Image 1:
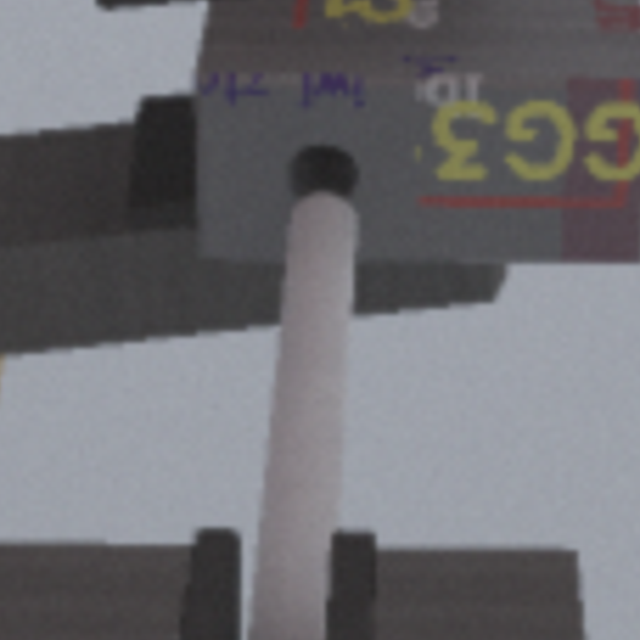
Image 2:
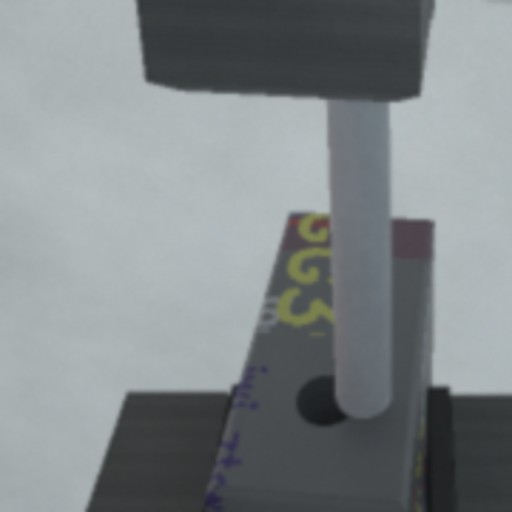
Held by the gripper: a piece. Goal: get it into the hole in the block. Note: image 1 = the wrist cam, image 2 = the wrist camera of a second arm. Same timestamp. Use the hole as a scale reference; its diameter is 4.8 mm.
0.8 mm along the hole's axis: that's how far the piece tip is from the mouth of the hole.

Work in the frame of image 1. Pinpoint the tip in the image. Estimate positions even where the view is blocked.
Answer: [323, 221]

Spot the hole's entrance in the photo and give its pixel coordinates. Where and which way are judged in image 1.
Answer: [322, 175]

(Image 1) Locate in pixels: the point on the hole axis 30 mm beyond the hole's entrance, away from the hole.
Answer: [292, 527]

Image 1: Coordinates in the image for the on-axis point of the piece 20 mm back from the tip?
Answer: [306, 443]

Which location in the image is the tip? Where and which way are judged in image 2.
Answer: [364, 394]

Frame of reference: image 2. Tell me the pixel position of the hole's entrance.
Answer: [326, 400]

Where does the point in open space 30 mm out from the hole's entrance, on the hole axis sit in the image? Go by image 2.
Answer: [313, 69]

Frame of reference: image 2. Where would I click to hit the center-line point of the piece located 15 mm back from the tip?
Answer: [361, 240]

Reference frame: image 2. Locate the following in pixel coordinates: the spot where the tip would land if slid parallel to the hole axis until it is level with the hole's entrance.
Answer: [364, 401]

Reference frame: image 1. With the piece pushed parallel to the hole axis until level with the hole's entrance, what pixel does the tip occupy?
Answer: [324, 213]

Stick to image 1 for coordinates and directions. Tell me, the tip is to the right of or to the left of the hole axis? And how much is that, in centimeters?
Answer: right, 0.03 cm

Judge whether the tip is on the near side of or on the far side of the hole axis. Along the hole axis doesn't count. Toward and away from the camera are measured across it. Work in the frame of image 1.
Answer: far side

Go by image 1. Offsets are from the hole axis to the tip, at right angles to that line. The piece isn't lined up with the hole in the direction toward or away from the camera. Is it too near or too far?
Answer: Too far
